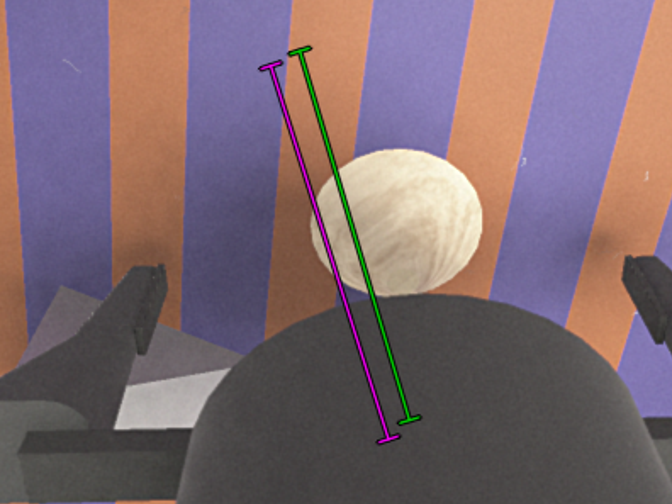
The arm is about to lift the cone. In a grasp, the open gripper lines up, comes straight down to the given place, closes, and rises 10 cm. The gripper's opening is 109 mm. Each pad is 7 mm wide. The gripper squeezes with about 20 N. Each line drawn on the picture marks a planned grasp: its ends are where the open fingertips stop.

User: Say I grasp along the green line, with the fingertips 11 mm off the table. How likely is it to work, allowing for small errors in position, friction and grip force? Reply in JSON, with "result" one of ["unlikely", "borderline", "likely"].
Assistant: {"result": "unlikely"}
